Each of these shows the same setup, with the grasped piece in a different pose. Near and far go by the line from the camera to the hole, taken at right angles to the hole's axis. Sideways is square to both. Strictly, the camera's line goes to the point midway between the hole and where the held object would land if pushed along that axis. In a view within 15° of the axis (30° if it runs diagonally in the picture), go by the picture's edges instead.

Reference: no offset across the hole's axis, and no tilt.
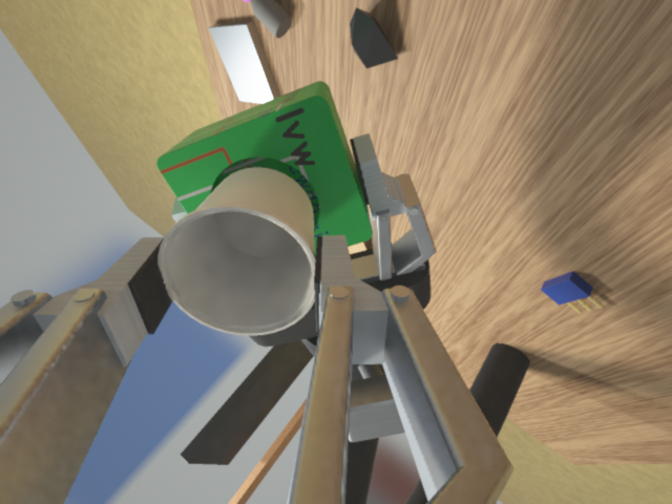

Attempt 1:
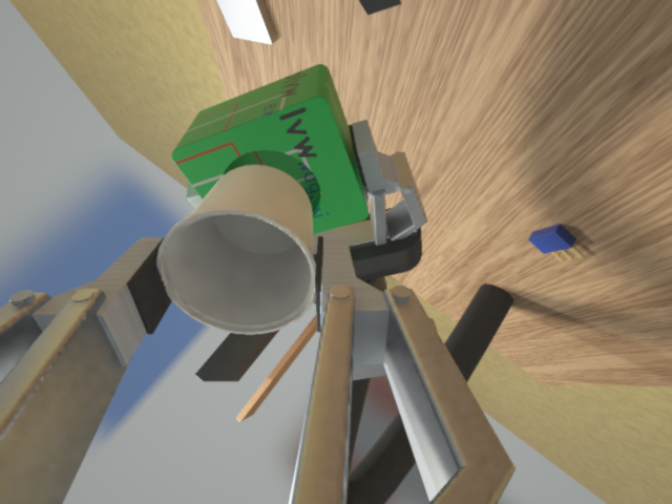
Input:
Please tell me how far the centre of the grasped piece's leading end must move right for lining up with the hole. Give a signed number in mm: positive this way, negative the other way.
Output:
3
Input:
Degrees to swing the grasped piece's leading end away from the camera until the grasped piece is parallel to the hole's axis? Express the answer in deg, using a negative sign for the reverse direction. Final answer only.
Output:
-9
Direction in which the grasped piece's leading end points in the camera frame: [-0.01, -0.57, 0.82]

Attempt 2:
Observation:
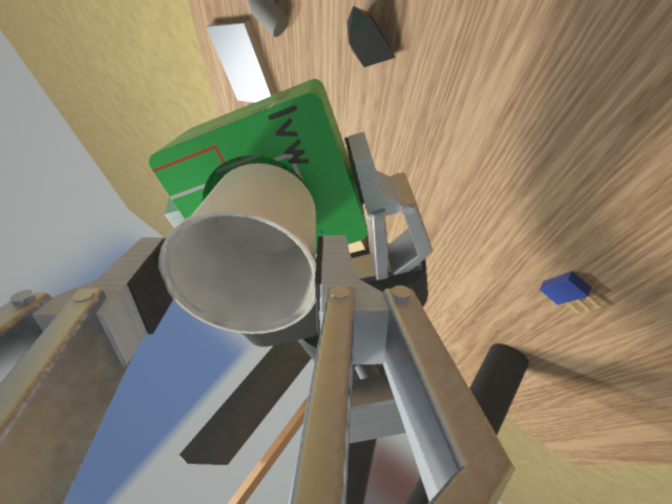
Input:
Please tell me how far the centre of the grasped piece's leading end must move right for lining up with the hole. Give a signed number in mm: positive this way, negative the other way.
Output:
-3
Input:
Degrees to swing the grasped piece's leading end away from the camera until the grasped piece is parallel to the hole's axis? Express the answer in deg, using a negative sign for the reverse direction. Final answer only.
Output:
4
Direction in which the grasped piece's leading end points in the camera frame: [0.01, -0.59, 0.81]

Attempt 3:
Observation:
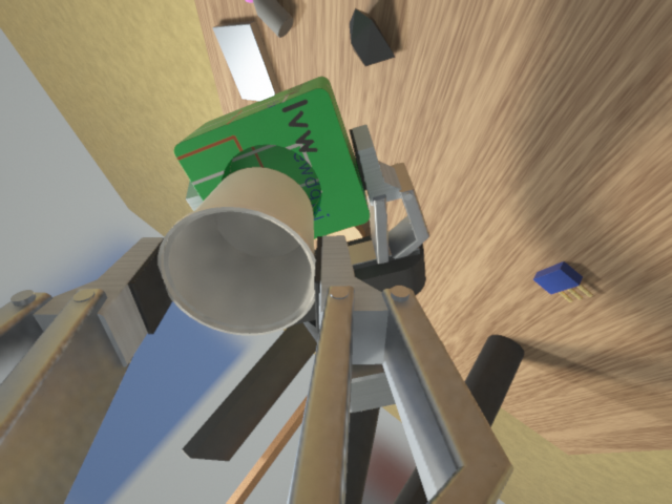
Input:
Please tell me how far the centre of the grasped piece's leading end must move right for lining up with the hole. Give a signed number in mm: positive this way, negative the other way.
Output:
0
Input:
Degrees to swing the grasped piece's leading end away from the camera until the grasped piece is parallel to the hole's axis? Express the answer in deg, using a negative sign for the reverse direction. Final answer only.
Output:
0
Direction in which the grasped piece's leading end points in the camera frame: [-0.01, -0.54, 0.84]

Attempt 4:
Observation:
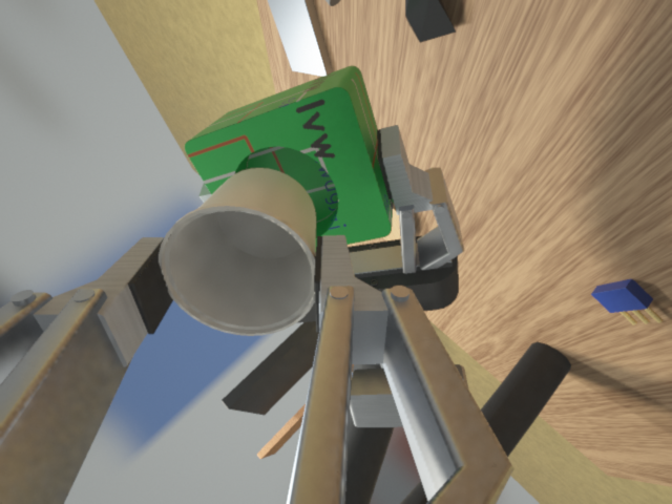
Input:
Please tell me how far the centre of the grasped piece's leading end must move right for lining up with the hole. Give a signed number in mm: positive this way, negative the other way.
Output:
3
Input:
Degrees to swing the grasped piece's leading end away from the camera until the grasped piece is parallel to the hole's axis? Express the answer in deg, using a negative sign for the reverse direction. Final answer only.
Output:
-9
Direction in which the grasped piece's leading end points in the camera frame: [0.02, -0.53, 0.85]

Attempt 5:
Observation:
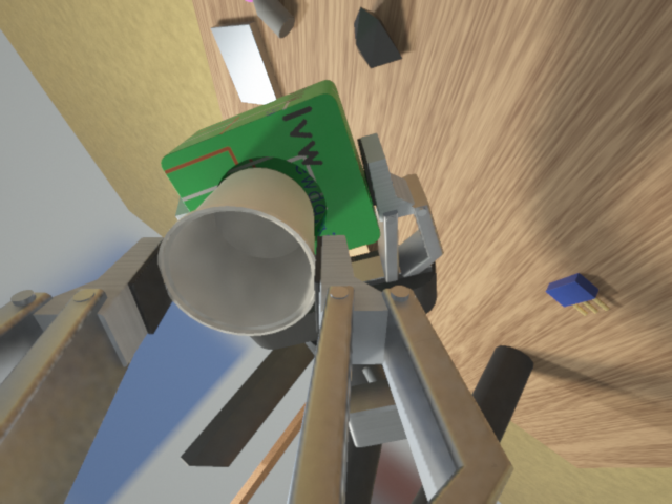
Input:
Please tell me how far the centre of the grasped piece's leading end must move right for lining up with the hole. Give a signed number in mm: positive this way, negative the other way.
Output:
2
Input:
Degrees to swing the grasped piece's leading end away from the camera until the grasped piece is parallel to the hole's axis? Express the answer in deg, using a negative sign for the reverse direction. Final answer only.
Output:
0
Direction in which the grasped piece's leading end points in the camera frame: [-0.01, -0.53, 0.85]

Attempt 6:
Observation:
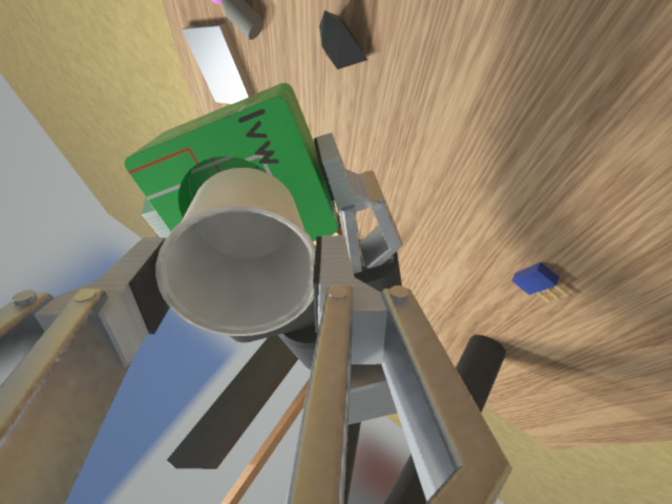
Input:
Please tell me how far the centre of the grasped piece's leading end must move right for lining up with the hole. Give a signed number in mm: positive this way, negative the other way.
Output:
-7
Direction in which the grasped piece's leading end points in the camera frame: [-0.19, -0.53, 0.83]

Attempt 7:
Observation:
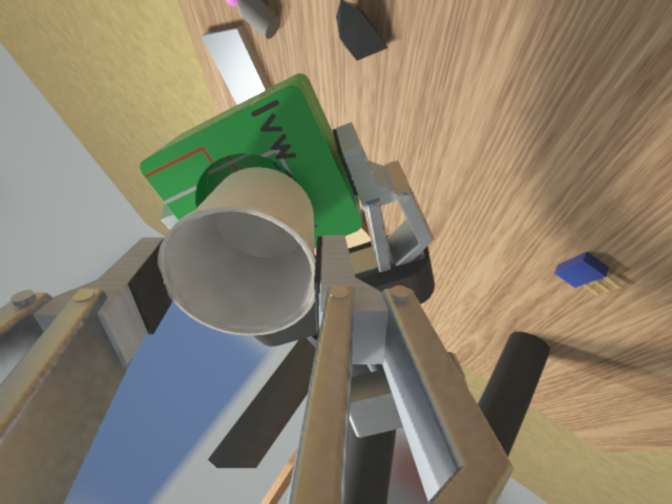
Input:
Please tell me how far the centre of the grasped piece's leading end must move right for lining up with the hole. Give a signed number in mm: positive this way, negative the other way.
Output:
-6
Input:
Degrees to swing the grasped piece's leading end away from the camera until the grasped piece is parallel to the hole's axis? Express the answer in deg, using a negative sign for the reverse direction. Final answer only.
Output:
0
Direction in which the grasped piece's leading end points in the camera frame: [-0.01, -0.54, 0.84]
